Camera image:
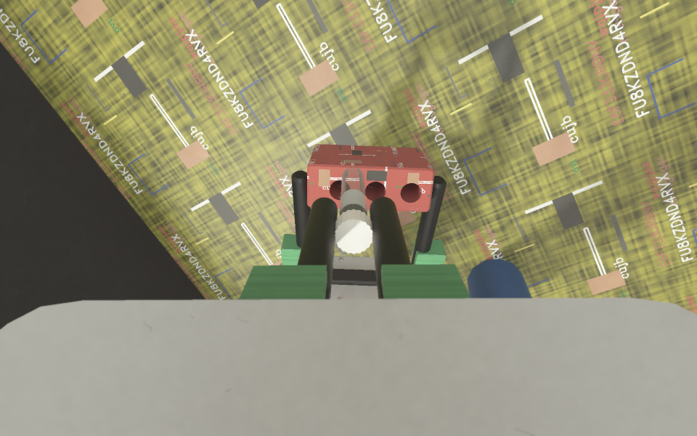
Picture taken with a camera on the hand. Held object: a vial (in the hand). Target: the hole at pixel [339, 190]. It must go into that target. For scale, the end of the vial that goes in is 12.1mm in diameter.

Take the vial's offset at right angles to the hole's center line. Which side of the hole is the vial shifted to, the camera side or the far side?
The camera side, 18 mm.
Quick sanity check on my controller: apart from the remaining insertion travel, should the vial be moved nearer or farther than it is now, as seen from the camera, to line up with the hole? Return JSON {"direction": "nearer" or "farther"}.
{"direction": "farther"}
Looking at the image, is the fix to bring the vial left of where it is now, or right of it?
The fix is to bring it left.
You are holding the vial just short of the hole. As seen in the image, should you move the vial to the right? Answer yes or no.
No
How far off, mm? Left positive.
-7 mm
